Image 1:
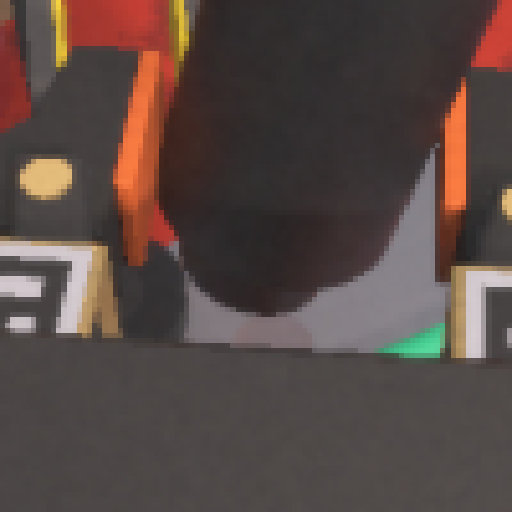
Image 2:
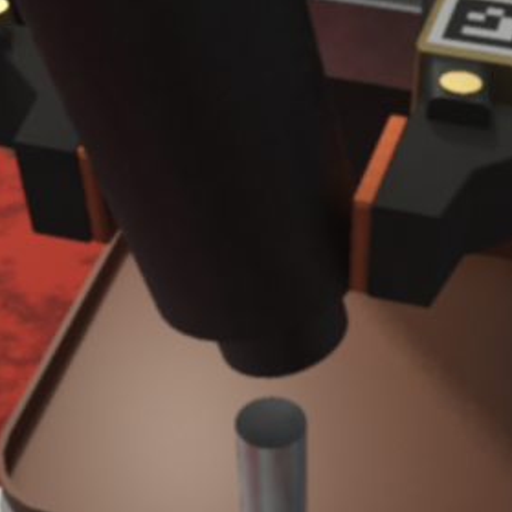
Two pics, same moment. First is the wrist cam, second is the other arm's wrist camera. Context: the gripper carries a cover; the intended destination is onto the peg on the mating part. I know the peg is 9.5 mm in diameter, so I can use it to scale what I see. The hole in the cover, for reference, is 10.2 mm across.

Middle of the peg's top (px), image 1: (272, 346)
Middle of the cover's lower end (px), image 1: (252, 259)
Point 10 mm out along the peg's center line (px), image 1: (271, 291)
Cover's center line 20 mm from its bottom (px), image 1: (300, 126)
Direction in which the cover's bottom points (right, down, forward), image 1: [-0.28, 0.68, 0.68]
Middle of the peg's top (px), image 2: (271, 422)
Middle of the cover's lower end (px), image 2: (284, 333)
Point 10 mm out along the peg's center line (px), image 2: (269, 367)
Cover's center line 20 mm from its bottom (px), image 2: (235, 195)
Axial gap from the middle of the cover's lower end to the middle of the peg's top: 15.8 mm
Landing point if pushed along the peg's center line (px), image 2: (286, 423)
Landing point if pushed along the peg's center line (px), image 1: (255, 347)

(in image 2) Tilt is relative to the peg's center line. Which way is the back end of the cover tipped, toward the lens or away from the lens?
Away from the lens

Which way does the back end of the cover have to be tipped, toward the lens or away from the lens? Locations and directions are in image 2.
Toward the lens

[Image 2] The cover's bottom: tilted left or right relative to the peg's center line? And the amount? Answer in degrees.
14.4 degrees right

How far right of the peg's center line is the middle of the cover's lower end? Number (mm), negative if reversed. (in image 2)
2.0

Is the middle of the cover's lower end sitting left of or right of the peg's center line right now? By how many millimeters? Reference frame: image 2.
2.0 mm right
